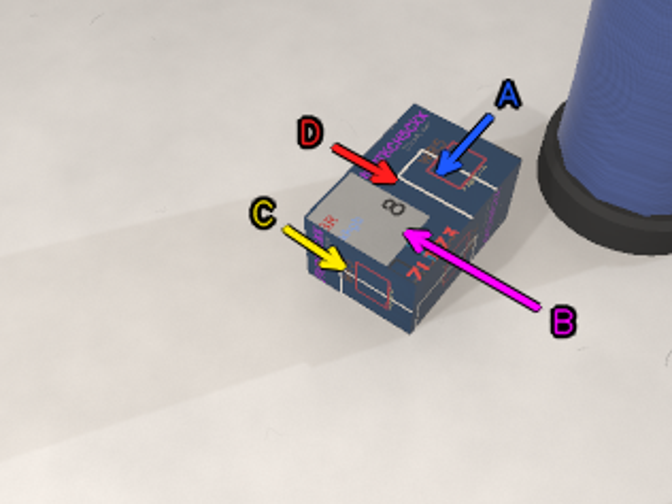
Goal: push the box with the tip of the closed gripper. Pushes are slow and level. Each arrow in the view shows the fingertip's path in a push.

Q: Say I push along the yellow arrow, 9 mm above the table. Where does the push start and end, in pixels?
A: From (286, 229) to (341, 266)

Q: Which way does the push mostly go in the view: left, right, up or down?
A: right

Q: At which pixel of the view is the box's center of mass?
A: (411, 217)

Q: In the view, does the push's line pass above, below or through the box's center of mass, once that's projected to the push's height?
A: Below it

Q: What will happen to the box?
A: It slides, and turns counterclockwise by about 25° (seen from above).
